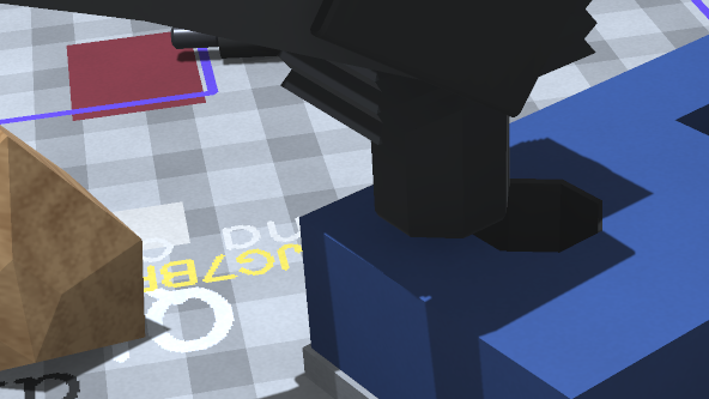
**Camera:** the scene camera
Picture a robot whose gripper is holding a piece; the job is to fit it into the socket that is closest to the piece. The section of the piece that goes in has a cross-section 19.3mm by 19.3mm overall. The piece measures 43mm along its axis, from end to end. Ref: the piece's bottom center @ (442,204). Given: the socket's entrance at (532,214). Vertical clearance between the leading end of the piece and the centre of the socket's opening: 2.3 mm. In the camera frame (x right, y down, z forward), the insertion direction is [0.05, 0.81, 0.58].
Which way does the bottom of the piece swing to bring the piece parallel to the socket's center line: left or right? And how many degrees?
0 degrees
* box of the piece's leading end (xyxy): [379, 172, 505, 238]
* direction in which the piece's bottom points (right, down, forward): [0.05, 0.81, 0.58]
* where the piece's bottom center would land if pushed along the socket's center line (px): (443,216)
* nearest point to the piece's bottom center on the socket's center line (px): (532,201)
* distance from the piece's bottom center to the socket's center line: 0.0133 m
